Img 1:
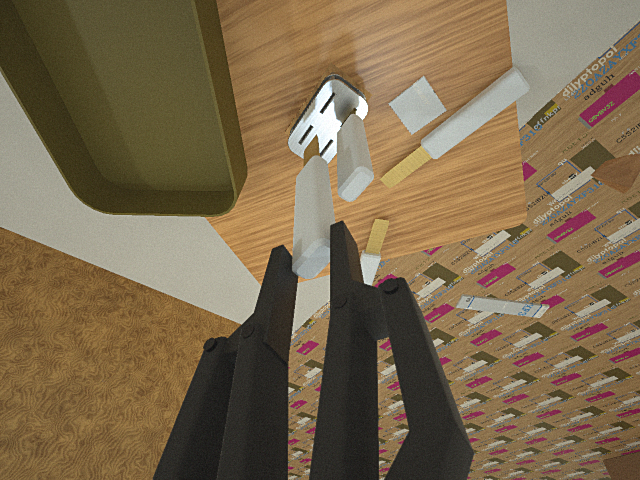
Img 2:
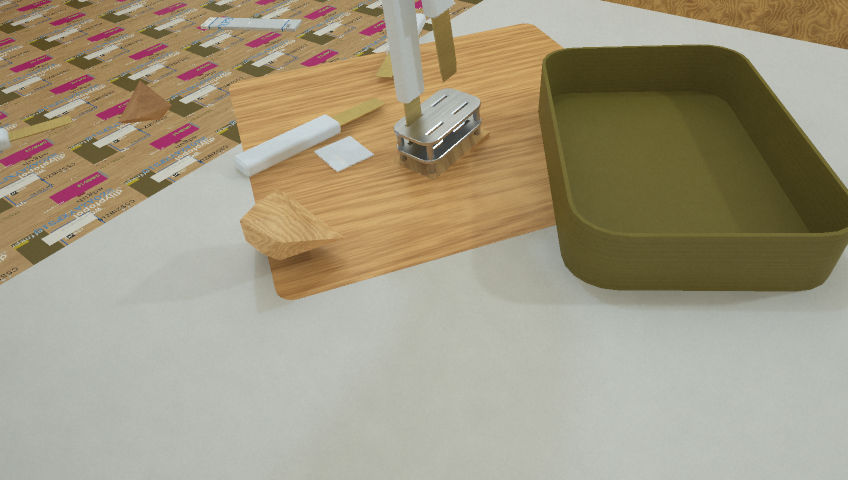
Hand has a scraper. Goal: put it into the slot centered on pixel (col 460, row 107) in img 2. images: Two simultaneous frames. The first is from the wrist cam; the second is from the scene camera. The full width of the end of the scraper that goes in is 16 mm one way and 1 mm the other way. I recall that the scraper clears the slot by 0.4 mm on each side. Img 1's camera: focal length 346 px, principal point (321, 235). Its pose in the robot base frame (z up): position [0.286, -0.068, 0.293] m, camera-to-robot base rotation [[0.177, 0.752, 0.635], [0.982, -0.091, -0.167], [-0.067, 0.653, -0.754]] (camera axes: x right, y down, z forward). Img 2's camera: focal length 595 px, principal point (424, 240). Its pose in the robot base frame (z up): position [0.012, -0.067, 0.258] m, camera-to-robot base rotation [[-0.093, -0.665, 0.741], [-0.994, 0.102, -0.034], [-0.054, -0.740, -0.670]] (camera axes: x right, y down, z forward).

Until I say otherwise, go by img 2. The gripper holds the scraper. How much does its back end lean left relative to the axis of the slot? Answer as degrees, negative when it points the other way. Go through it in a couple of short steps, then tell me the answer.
Tip at (449, 77)
50 mm back along its center line: (439, 8)
If it were straight, that would be at (444, 6)
The difference has a component of 5.4 px left
At about 1.59 px/mm, that's 5.4 / 1.59 = 3.4 mm
Its back end leans asin(3.4 / 50) = 4° that way, so its tip points right
=> 4
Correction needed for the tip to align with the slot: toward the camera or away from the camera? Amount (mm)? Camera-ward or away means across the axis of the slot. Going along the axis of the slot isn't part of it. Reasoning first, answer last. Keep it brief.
Img 2: tip at (449, 77), slot at (460, 107)
Img 1: tip at (310, 142), slot at (305, 135)
Let g be the gap along the axis, d the offset away from img 2's camera, and s the offset to the right in img 2
s ≈ -5.9 mm
In img 2 it looks 21.3 mm out along the axis: 0.84 g + 0.55 d = 21.3
In img 1 it looks 4.2 mm out along the axis: 0.37 g + 0.9 d + 0.24 s = 4.2
Solving: g = 29.1 mm, d = -5.7 mm
=> away, 5.7 mm
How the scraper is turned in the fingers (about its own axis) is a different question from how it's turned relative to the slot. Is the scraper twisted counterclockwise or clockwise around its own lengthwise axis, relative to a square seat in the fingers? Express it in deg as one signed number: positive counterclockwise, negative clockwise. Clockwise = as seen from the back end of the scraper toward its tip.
25
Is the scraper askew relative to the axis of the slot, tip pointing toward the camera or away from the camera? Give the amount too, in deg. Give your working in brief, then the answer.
Tip at (449, 77)
50 mm back along its center line: (439, 8)
If it were straight, that would be at (444, 6)
The difference has a component of 1.2 px toward the camera
At about 0.7 px/mm, that's 1.2 / 0.7 = 1.7 mm
Its back end leans asin(1.7 / 50) = 2° that way, so its tip points away from the camera
=> away, 2°
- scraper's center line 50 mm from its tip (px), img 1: (311, 172)
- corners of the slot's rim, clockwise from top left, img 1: (310, 125), (312, 127), (300, 143), (299, 142)
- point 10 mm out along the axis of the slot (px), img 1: (304, 139)
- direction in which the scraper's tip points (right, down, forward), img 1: [-0.04, -0.57, 0.82]
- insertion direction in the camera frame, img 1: [0.03, -0.61, 0.79]
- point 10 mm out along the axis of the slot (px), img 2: (459, 96)
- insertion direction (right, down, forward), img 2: [0.10, 0.70, 0.71]
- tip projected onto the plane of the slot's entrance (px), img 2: (452, 112)
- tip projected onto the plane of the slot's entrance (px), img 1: (312, 127)
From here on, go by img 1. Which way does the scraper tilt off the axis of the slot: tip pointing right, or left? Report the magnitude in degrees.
left, 3°
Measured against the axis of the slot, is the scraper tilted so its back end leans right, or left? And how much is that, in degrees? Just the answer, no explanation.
right, 3°
